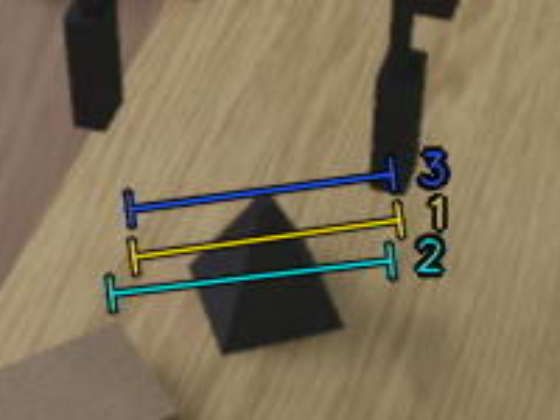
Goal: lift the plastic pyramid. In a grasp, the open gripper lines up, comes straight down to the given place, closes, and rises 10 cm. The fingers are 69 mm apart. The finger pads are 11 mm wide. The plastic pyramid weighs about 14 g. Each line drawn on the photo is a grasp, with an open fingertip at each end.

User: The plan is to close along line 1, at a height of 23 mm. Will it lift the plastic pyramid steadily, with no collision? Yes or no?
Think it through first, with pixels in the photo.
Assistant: Open fingertips: (133, 257) and (399, 220)
Way in: clear.
The fingers overlap it by 14 mm from their tips.
Width at the pads: 15 mm
Once gripped, the pads press on it about 25° from head-on.
Weight: about 14 g
Center of mass: (265, 270), 1 mm horizontally from the middle of where it's gripped
The pads can hold that.
Answer: Yes
